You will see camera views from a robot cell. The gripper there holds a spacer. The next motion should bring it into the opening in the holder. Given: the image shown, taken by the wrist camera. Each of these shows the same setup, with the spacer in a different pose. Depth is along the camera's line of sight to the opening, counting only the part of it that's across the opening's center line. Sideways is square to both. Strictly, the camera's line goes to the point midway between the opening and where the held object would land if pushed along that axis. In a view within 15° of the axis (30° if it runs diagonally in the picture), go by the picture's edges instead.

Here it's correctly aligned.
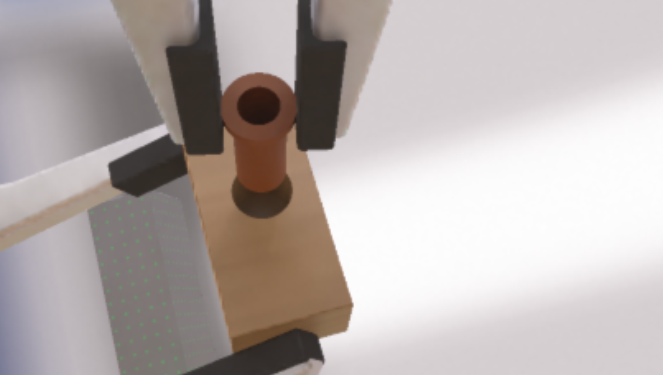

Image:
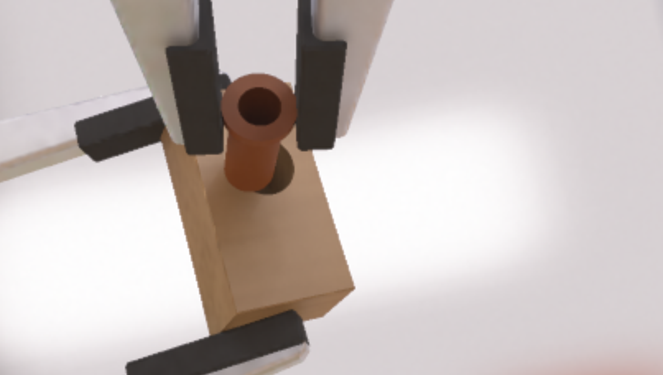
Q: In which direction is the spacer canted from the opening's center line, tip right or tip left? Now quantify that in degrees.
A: Right, 10.8°
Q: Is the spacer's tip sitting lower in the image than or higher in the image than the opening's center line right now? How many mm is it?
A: Lower, 1.7 mm
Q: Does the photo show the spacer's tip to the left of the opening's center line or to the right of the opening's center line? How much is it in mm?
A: Left, 3.2 mm
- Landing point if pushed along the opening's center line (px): [247, 171]

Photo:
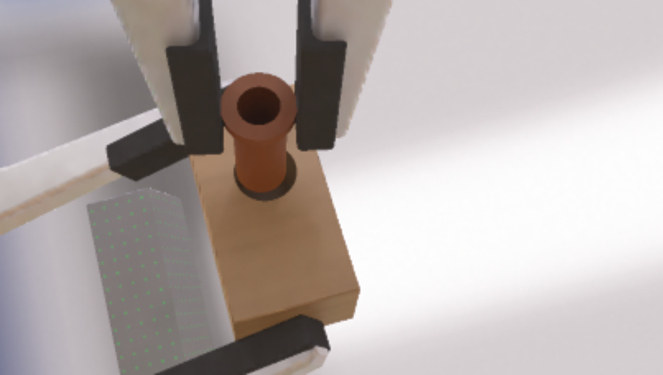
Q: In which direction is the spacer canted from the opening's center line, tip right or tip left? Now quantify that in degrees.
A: 0.0°
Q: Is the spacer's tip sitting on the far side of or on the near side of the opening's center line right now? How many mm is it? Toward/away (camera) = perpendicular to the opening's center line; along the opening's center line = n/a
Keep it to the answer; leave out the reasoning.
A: Near side, 0.4 mm
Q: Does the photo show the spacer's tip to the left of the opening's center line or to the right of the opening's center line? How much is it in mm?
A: Left, 0.7 mm
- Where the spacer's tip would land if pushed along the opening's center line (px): [261, 174]

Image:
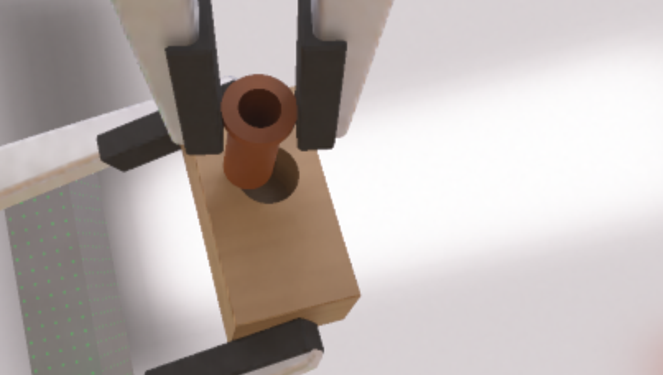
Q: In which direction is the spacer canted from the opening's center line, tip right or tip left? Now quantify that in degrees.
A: 0.0°
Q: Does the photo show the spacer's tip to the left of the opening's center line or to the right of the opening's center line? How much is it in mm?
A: Left, 3.9 mm
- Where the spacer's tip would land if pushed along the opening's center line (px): [247, 170]

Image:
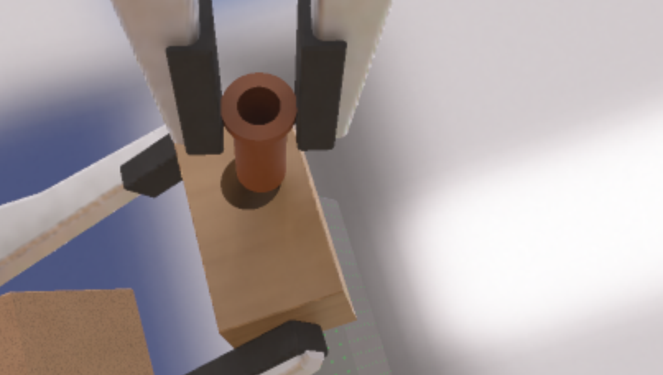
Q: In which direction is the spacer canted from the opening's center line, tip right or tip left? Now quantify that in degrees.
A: Left, 10.0°
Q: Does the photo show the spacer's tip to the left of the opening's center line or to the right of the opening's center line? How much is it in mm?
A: Right, 2.6 mm
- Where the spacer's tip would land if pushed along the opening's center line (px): [266, 179]

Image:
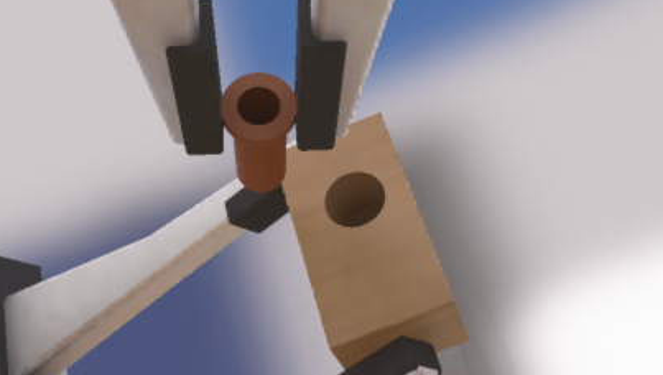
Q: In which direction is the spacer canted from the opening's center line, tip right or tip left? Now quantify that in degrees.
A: Left, 12.8°
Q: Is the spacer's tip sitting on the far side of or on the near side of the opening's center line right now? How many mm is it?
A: Far side, 8.4 mm
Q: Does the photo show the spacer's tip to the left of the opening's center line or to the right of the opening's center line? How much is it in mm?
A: Left, 12.2 mm
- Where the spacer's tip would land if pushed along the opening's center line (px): [279, 198]

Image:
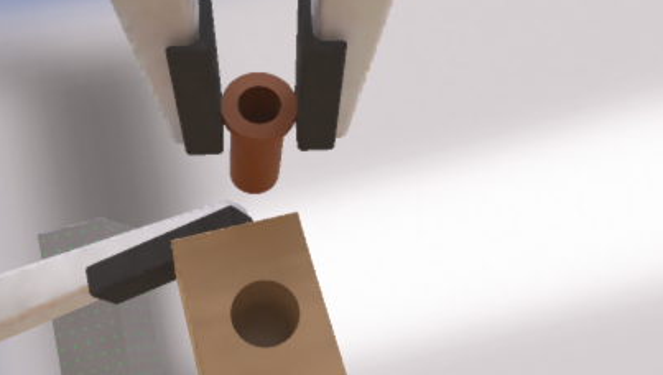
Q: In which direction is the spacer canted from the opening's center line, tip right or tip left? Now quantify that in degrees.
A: 0.0°
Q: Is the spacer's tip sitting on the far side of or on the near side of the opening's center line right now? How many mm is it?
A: Far side, 25.9 mm
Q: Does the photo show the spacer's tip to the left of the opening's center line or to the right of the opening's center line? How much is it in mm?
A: Left, 4.3 mm
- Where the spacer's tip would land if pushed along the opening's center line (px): [254, 172]
